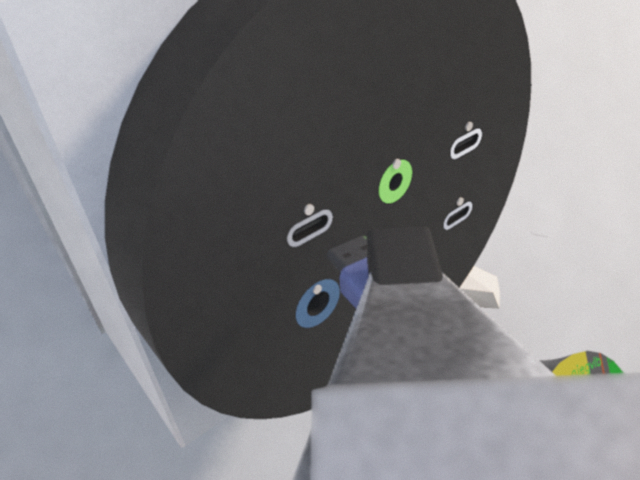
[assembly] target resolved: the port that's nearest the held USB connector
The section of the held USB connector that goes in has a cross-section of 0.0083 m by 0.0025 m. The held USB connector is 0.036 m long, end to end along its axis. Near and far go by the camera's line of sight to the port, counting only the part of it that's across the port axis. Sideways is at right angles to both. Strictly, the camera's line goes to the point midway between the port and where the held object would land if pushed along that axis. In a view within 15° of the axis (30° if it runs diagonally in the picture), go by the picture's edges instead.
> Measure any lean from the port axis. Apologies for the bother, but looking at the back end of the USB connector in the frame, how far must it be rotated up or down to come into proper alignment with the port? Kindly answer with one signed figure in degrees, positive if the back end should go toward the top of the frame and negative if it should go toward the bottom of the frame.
+7°

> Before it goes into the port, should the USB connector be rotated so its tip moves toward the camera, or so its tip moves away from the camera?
It should be rotated so its tip moves toward the camera.

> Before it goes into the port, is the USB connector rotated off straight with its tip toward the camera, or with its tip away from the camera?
It's rotated with its tip away from the camera.

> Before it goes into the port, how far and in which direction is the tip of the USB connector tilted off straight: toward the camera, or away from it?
6° away from the camera

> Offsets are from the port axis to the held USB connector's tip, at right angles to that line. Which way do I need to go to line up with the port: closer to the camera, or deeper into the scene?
Deeper into the scene.

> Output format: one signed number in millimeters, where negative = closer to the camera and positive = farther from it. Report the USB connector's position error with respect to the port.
-1

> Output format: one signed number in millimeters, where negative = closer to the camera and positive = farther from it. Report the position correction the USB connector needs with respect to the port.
1

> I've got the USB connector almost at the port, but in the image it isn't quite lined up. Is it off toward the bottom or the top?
top

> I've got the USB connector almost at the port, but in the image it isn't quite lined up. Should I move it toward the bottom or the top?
bottom

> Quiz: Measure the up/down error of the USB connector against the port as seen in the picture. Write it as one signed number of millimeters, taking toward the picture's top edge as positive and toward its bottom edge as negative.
+1 mm
